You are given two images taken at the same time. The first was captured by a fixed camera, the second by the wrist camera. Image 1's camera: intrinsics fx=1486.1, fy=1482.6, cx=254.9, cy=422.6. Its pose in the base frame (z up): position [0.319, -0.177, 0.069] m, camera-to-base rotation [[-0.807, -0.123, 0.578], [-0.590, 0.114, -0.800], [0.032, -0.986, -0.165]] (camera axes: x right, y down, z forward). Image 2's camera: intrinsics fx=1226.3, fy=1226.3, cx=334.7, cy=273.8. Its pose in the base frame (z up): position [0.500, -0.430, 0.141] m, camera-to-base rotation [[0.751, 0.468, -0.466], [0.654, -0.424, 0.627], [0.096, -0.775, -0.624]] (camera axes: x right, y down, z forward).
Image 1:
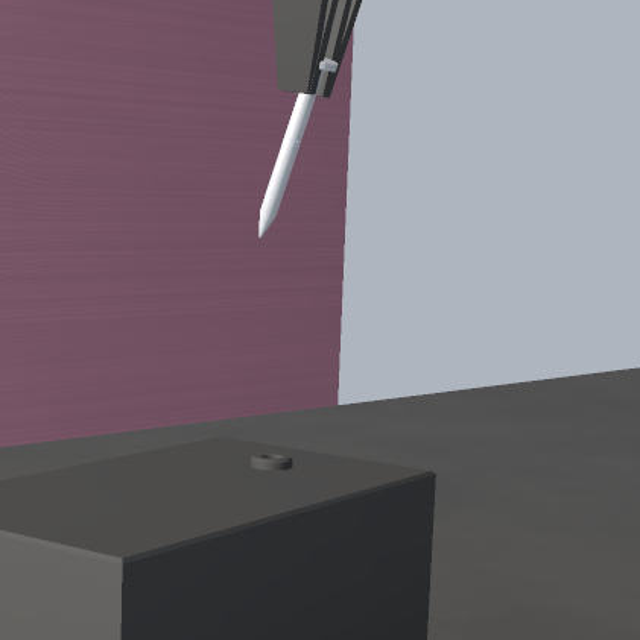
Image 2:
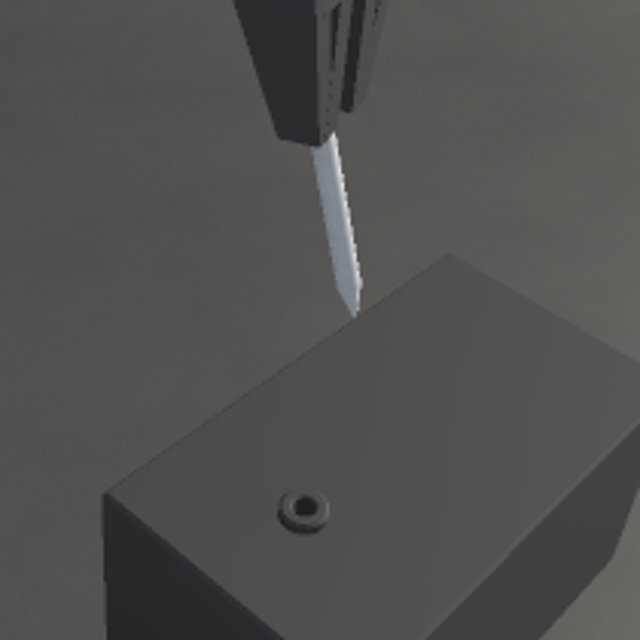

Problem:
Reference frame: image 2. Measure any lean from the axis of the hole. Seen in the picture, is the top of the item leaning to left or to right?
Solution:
left

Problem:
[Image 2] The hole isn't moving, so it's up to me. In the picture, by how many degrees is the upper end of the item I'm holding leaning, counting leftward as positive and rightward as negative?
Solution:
16°

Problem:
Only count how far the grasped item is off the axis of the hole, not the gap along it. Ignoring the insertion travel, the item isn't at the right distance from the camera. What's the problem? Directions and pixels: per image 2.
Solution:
It's too close to the camera.

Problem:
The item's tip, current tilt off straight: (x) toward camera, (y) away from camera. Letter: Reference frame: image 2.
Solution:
x
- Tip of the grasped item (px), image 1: [260, 237]
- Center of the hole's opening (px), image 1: [272, 456]
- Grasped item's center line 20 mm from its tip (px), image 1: [304, 104]
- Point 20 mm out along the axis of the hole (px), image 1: [276, 320]
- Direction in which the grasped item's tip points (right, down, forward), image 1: [-0.30, 0.88, 0.37]
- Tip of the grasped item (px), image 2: [354, 317]
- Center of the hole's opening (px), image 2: [304, 506]
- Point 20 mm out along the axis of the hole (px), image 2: [319, 385]
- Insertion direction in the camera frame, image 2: [-0.10, 0.78, 0.62]
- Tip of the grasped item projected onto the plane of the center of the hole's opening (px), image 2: [326, 521]
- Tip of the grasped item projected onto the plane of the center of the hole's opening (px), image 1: [253, 453]

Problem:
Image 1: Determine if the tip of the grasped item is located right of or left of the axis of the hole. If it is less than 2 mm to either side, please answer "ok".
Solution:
Left

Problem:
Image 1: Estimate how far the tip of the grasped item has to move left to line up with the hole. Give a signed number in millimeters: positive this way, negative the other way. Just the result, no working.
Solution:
-3
